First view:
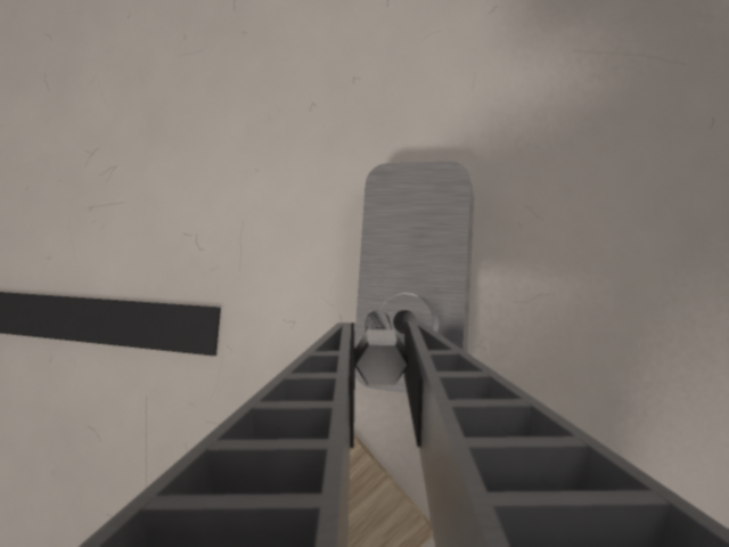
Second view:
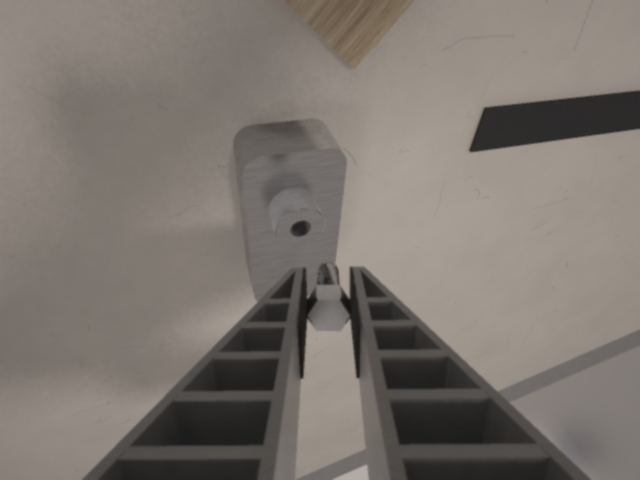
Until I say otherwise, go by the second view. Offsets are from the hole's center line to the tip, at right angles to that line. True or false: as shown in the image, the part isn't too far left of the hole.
True

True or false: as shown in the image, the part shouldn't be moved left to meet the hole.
False

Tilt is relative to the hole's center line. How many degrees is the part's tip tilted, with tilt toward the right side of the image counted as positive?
10°

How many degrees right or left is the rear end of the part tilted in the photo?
10° left.

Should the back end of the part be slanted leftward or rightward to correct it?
It should be slanted rightward.

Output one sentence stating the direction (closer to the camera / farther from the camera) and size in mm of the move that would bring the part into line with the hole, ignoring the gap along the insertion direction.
Move it 1 mm closer to the camera.

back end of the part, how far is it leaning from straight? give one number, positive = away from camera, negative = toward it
-26°

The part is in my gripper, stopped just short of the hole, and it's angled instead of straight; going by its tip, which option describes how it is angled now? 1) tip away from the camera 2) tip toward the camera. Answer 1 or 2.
1
